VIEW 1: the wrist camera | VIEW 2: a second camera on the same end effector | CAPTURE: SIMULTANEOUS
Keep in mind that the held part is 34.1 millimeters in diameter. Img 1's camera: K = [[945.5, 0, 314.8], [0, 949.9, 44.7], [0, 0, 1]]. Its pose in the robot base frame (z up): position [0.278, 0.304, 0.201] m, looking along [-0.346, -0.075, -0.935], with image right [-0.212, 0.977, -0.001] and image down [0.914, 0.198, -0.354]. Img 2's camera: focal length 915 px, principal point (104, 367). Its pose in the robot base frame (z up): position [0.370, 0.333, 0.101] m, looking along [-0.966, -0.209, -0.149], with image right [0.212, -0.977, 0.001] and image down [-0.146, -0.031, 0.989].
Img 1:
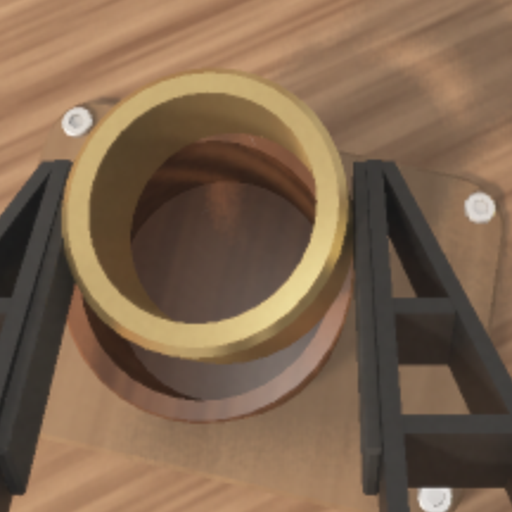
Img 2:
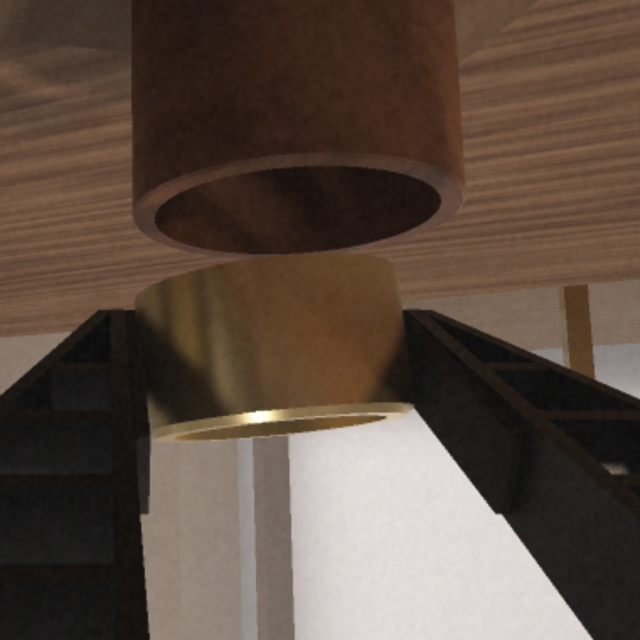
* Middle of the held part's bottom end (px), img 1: (228, 230)
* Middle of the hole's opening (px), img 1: (207, 264)
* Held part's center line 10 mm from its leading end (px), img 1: (215, 216)
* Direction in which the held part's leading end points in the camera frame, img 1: [0.09, 0.35, 0.93]
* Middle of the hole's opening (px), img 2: (293, 216)
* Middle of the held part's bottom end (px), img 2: (262, 289)
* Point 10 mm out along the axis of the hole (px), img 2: (295, 291)
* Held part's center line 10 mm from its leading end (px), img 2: (271, 364)
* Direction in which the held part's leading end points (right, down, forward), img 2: [-0.09, -0.99, 0.15]
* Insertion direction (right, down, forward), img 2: [0.00, -0.99, 0.15]
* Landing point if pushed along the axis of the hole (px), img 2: (260, 224)
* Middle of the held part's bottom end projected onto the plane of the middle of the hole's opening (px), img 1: (234, 241)

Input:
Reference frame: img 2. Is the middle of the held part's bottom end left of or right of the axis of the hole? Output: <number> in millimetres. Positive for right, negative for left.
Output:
-4

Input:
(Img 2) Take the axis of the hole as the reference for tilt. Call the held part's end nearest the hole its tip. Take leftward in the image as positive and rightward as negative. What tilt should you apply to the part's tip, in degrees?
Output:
-5°

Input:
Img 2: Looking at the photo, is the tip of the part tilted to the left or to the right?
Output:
To the left.

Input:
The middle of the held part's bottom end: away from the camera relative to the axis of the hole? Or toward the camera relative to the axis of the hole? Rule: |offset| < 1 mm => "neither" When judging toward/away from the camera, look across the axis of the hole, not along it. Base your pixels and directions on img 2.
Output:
Away

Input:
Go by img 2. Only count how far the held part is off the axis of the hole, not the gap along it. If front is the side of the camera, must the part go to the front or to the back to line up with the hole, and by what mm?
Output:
To the front, 3 mm.
